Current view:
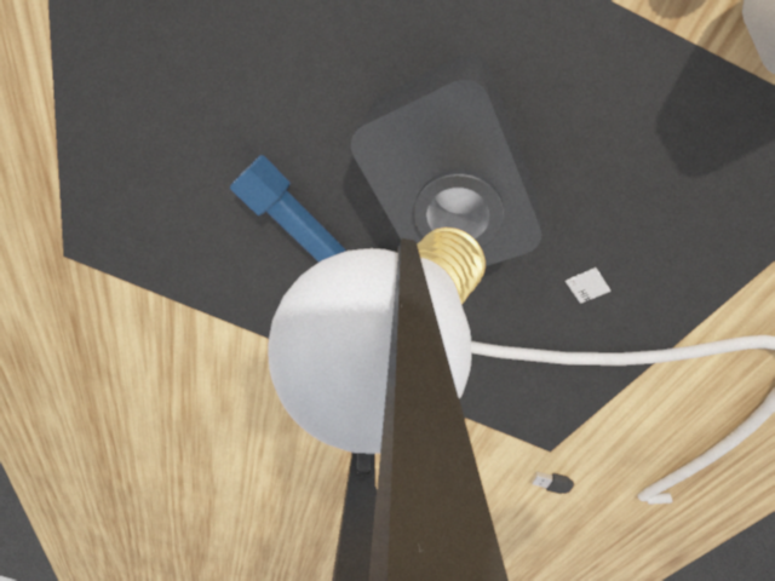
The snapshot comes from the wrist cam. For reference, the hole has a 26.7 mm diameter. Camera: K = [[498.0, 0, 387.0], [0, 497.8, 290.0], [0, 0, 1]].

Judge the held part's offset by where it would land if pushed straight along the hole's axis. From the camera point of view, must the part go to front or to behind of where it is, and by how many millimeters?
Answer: To behind, 3.2 mm
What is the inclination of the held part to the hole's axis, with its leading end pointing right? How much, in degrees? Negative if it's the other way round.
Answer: 20
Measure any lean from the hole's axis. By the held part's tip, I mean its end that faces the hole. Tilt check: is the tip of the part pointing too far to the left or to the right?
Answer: right
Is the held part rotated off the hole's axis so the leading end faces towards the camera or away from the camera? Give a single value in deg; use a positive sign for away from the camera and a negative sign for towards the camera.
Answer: 4
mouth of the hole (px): [457, 216]
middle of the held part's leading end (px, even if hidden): [453, 258]
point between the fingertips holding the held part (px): [384, 325]
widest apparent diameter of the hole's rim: 62 px
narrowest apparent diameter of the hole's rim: 54 px
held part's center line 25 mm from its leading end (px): [423, 290]
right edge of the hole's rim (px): [489, 219]
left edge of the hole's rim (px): [427, 213]
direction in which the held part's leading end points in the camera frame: [0.50, -0.48, 0.72]
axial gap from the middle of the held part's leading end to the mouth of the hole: 36.6 mm
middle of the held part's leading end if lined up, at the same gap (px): [451, 264]
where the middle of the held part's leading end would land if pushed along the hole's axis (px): [459, 209]
